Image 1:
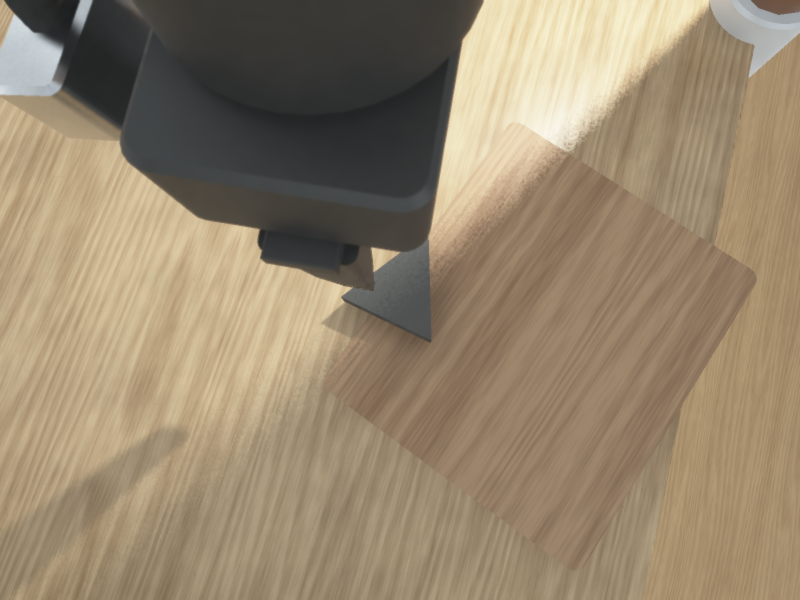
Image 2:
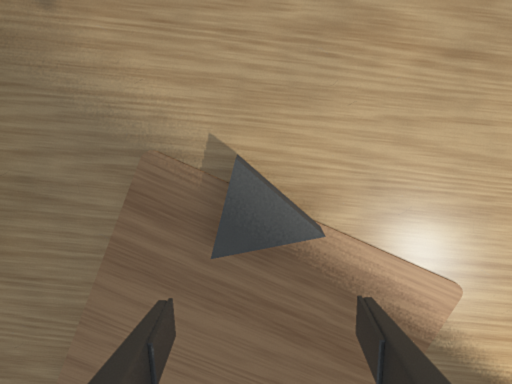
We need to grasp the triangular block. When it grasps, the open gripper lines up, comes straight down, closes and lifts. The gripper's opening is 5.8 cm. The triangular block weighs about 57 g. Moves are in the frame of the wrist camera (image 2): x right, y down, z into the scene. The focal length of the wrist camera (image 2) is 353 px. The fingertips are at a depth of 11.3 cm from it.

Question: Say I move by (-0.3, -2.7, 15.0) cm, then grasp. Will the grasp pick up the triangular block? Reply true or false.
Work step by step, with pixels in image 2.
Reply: Open fingertips: (216, 209) and (294, 208)
Their height above the table: 0.7 cm
Way in: a finger hits the triangular block at (298, 212).
Answer: false

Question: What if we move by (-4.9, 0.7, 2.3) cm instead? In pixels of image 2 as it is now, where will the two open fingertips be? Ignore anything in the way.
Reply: (60, 313) and (210, 311)

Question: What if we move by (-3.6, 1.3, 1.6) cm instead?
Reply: (85, 336) and (243, 334)

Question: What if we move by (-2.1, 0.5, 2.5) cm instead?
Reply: (136, 306) and (285, 304)

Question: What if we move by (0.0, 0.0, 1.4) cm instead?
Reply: (183, 303) and (345, 301)

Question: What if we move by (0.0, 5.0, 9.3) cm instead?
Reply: (211, 346) and (310, 345)

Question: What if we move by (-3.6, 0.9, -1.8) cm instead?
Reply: (25, 374) and (239, 372)

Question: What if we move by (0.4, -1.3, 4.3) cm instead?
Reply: (205, 252) and (336, 250)
